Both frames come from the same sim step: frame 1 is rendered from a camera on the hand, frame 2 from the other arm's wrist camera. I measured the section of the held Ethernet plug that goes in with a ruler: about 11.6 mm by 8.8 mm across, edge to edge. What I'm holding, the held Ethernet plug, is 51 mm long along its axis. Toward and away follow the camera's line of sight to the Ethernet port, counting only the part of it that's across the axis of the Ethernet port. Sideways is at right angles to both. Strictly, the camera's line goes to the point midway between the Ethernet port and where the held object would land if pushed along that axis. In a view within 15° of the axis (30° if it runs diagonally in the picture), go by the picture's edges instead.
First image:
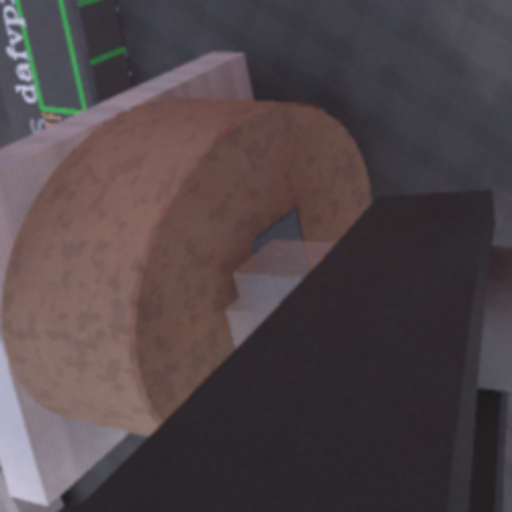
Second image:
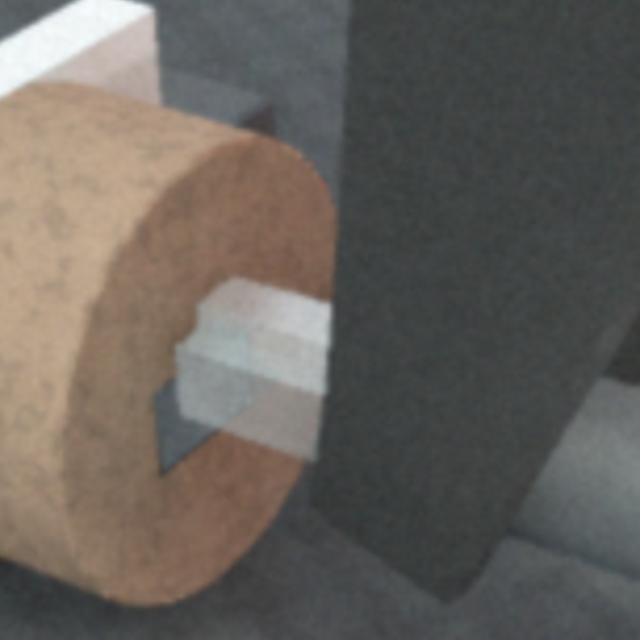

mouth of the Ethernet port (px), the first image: [283, 268]
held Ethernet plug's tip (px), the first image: [262, 297]
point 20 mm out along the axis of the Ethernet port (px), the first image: [415, 285]
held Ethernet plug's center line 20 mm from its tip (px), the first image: [401, 308]
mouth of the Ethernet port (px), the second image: [204, 398]
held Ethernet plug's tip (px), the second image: [215, 346]
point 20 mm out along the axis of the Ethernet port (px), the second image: [410, 470]
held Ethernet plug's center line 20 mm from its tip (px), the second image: [432, 417]
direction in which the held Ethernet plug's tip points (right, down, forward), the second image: [-0.89, -0.31, 0.33]
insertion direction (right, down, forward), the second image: [-0.87, -0.32, 0.38]
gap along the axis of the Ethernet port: 2 mm
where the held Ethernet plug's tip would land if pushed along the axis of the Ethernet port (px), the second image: [200, 341]
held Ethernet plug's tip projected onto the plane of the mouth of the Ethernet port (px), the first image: [252, 296]
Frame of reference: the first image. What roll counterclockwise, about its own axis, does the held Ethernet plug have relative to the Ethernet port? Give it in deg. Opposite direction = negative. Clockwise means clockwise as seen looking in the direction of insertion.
0
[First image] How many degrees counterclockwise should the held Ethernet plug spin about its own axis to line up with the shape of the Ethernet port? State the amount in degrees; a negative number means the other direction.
0
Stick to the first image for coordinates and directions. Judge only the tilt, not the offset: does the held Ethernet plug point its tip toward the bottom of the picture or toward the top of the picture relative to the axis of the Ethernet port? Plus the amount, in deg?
3° down
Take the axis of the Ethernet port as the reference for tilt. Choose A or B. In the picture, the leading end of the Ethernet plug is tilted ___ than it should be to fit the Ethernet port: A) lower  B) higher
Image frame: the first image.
A
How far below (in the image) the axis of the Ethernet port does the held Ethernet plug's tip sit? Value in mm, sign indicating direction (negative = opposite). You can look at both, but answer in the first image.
4
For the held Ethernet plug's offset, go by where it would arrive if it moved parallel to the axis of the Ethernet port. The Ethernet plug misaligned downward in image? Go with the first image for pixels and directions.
Yes
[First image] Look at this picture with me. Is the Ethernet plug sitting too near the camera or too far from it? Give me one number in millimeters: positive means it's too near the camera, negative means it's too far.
+4 mm
